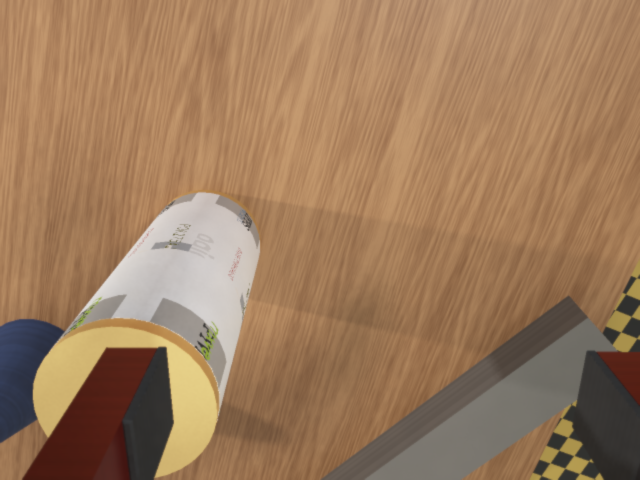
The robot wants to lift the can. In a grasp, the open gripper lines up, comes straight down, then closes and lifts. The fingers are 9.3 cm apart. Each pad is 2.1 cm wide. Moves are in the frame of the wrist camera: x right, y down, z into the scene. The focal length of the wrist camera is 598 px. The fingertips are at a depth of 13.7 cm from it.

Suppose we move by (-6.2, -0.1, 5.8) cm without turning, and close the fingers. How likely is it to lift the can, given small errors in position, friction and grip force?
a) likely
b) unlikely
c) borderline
a

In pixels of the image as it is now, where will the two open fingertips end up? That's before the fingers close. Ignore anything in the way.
(25, 338) and (311, 341)

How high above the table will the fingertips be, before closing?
10.8 cm

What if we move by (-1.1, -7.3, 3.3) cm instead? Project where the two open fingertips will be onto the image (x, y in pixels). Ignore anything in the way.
(162, 98) and (491, 101)

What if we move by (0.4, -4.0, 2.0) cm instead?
(206, 214) and (561, 217)

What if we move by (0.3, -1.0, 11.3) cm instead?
(246, 294) and (468, 296)

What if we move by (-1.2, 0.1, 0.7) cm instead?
(129, 383) and (516, 387)

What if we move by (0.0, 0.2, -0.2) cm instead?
(168, 396) and (582, 399)

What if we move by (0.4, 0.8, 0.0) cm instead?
(186, 420) and (594, 423)

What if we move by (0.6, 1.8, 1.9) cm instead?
(212, 436) and (569, 439)
